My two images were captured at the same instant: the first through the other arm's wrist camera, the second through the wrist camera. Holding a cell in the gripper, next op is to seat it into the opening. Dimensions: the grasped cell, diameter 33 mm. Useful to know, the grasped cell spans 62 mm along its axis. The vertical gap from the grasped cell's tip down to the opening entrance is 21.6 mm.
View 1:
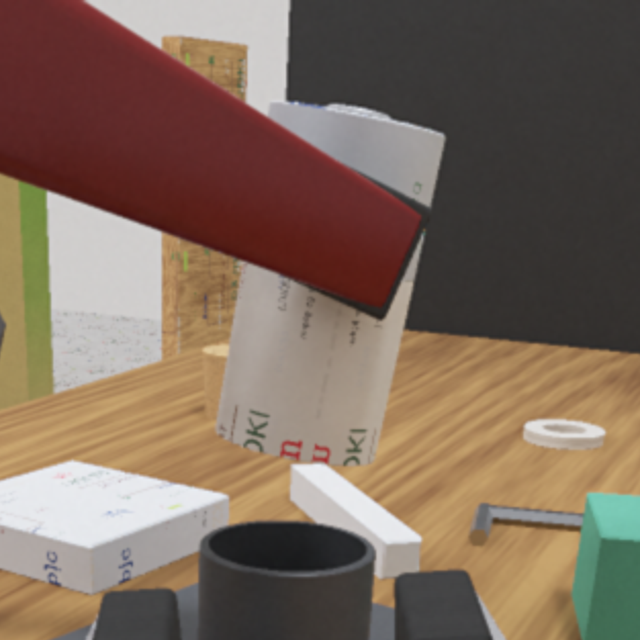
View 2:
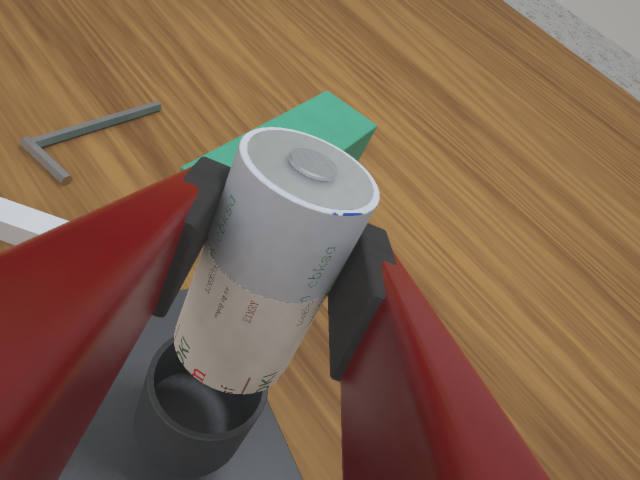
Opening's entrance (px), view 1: (287, 545)
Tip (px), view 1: (294, 445)
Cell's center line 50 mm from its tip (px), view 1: (345, 182)
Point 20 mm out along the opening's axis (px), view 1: (292, 451)
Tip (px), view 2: (232, 344)
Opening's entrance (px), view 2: (210, 380)
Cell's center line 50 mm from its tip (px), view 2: (294, 206)
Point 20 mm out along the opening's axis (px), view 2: (226, 346)
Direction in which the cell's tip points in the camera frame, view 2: [-0.38, 0.75, 0.55]
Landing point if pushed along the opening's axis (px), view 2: (214, 381)
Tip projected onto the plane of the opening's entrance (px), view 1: (289, 547)
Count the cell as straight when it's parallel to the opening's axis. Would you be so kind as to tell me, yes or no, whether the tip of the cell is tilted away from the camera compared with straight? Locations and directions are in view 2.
No
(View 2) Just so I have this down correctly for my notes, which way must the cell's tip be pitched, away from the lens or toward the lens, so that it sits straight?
Away
